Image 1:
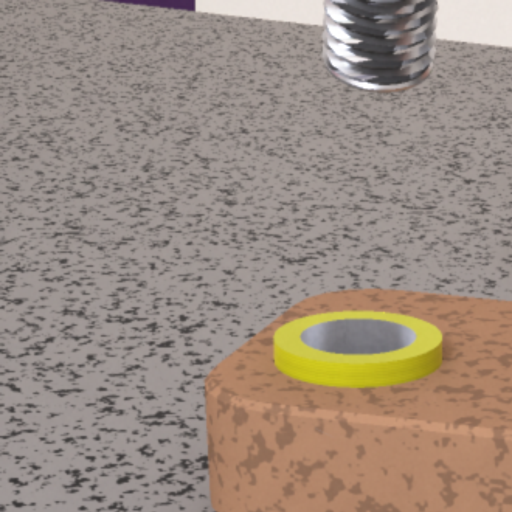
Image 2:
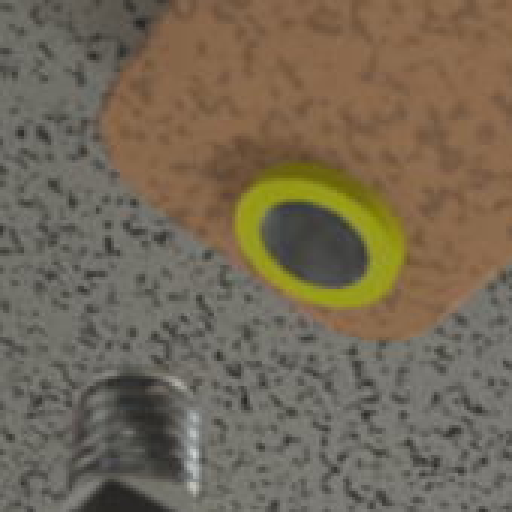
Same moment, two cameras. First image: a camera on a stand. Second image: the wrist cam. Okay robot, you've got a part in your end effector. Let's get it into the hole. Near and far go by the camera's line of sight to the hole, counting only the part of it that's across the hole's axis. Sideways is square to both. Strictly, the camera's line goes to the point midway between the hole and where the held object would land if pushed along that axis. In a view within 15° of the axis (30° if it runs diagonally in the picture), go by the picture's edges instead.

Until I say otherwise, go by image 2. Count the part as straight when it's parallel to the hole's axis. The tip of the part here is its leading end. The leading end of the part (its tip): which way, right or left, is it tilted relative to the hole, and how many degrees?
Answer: Left, 22°
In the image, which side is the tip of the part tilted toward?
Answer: Left
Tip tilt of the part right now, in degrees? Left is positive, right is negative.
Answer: +22°
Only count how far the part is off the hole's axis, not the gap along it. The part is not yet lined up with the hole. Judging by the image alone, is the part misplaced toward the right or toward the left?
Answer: Toward the left
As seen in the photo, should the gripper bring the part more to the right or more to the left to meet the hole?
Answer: It should bring it more to the right.
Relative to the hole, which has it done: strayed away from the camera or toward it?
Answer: toward
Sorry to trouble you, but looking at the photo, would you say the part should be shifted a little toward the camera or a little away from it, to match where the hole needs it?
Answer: away
